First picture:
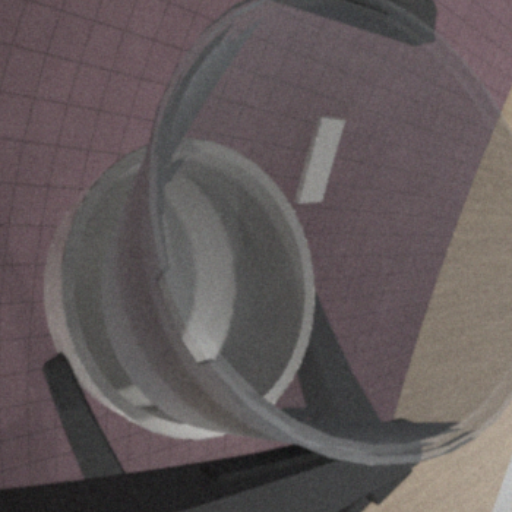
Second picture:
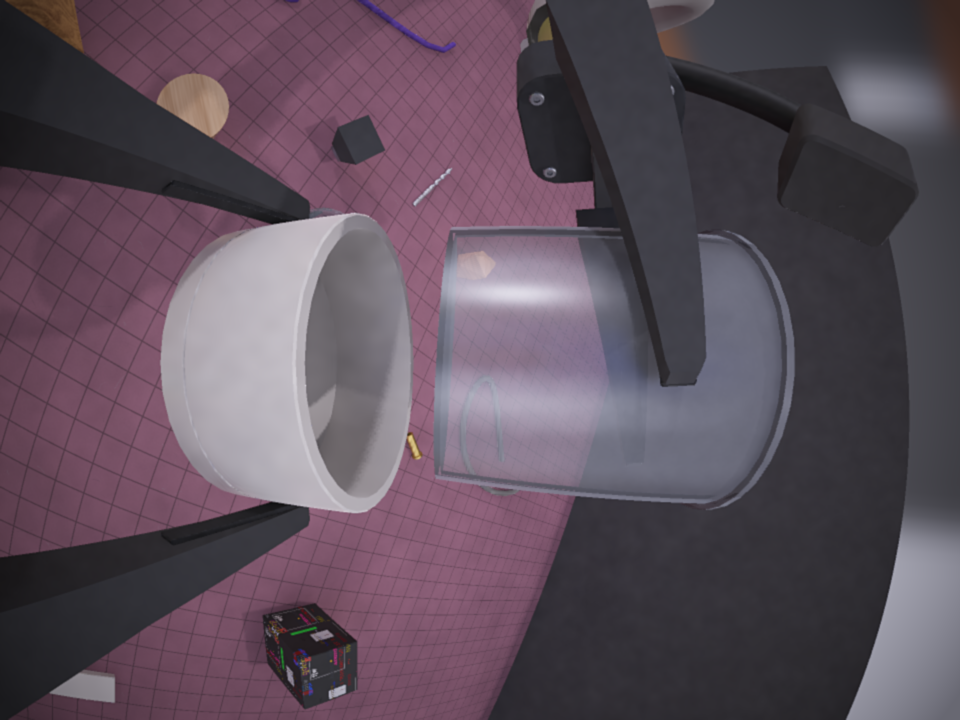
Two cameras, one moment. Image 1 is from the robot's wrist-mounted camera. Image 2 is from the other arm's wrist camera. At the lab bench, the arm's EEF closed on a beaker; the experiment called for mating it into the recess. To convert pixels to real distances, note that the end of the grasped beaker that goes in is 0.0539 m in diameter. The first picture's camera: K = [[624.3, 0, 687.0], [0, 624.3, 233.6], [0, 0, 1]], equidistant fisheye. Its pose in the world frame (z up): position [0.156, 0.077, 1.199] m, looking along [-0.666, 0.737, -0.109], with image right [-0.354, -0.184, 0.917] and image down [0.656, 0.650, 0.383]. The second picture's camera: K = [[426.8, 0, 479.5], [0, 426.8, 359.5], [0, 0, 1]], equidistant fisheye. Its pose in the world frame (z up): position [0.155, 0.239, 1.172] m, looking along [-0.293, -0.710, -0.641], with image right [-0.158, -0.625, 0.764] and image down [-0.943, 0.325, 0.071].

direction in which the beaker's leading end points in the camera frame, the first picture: [-0.88, 0.27, 0.40]

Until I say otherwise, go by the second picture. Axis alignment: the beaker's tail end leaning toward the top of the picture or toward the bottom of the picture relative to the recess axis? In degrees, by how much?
3.5° down
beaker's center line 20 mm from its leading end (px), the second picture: (535, 358)
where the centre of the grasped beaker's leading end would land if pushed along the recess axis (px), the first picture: (193, 299)
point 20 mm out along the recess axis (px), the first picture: (229, 283)
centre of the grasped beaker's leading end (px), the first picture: (221, 298)
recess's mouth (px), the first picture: (197, 287)

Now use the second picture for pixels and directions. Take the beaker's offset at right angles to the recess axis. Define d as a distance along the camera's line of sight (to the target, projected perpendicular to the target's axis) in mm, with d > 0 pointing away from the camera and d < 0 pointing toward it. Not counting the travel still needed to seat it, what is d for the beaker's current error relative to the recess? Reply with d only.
-2.0

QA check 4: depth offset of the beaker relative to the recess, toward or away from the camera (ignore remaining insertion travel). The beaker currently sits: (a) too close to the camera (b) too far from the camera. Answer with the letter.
a
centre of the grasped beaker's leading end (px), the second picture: (444, 353)
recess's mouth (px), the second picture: (372, 363)
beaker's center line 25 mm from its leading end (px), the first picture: (270, 269)
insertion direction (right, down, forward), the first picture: [-0.91, 0.10, 0.40]
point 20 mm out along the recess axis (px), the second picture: (457, 363)

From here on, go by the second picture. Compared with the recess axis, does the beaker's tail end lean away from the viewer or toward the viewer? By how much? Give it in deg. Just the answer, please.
9.4° away

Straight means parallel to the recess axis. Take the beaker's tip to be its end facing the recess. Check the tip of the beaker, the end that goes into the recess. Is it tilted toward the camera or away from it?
Toward the camera
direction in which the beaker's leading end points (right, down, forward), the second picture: [-1.00, -0.06, -0.04]
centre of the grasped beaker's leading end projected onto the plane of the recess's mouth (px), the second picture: (369, 353)
